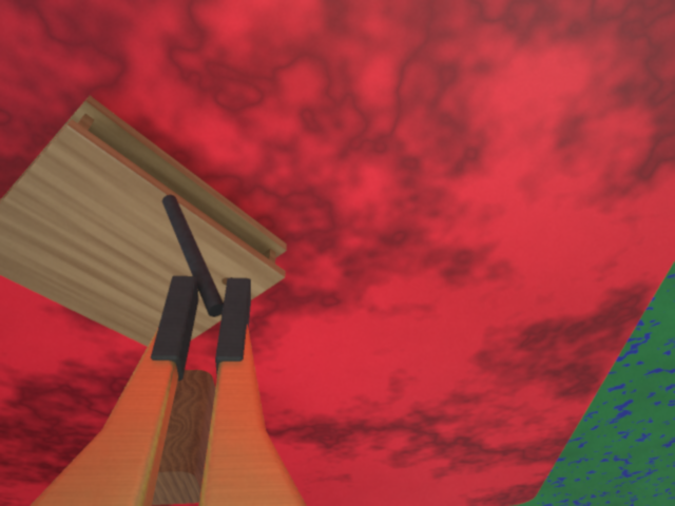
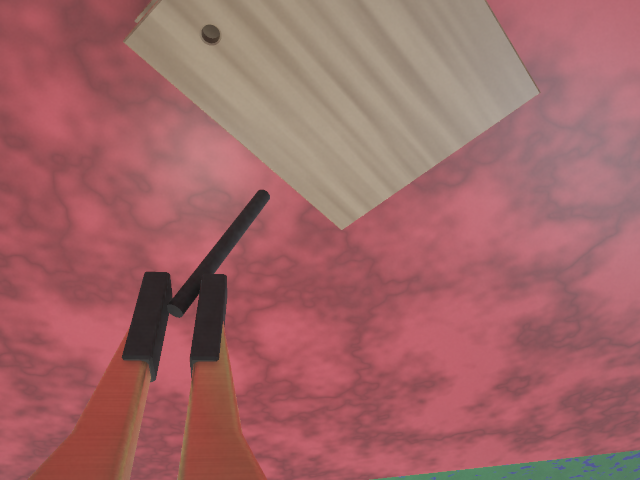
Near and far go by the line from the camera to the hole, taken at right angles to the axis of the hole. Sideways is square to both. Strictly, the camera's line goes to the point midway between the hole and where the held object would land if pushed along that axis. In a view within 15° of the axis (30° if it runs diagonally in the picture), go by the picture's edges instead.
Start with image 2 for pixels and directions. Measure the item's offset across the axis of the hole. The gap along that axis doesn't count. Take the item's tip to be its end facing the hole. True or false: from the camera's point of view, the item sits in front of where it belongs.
False
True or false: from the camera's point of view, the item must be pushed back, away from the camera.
False
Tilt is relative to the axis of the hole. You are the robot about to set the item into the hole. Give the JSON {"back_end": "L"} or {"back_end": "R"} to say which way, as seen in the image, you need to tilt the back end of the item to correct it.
{"back_end": "R"}
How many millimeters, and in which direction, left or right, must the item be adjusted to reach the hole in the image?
16.5 mm, left
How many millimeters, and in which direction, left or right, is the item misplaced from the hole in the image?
16.5 mm, right
